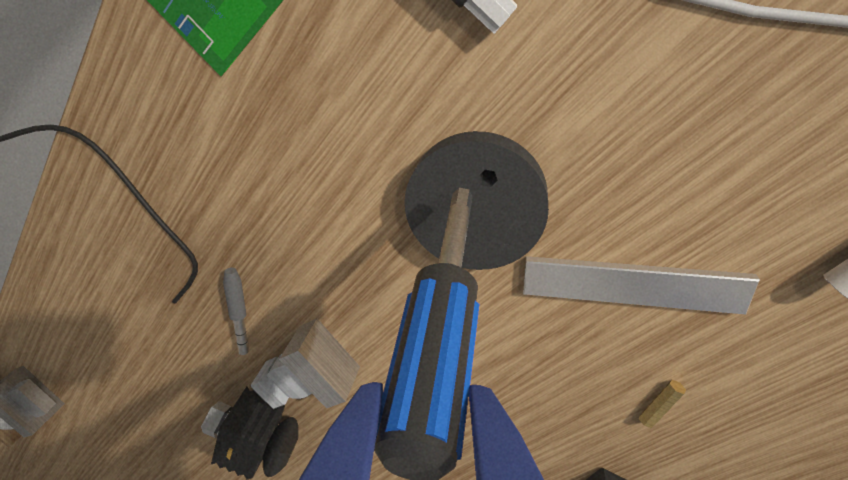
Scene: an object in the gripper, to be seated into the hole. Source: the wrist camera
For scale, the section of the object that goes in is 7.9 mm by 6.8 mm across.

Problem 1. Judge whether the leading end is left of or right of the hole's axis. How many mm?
Left, 8.3 mm
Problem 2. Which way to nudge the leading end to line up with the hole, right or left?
Right
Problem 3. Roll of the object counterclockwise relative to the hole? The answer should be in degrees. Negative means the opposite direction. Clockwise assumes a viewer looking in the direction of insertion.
-1
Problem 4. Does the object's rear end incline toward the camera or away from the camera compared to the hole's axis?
Away
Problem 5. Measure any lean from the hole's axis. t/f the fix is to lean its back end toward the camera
true
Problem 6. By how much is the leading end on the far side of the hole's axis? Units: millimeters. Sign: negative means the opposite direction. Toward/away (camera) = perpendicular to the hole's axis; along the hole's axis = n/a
2.3
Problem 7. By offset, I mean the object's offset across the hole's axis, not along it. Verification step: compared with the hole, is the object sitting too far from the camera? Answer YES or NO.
YES
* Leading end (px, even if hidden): (462, 194)
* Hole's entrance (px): (487, 178)
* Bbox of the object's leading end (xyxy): [454, 188, 471, 200]
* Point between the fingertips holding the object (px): (425, 388)
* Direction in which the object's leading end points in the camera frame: [0.18, -0.69, 0.70]
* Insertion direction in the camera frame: [0.19, -0.50, 0.85]
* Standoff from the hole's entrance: 15.2 mm
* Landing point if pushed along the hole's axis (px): (467, 178)
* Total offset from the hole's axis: 8.7 mm
